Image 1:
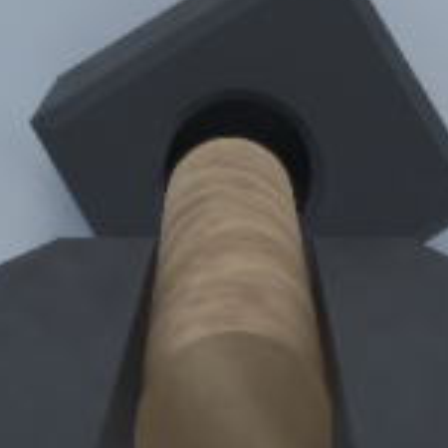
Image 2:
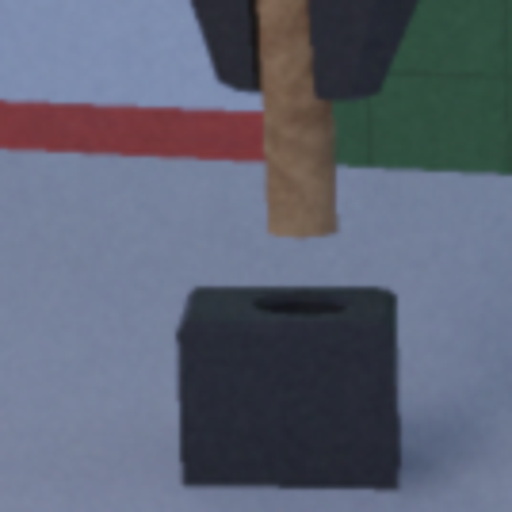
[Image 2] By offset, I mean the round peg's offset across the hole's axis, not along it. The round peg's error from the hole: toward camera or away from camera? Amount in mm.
Toward camera, 0.8 mm.
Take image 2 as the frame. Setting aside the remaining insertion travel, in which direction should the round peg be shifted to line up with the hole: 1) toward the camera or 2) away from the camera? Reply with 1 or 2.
2
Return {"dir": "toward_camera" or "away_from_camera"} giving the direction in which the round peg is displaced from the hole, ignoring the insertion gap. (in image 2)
{"dir": "toward_camera"}
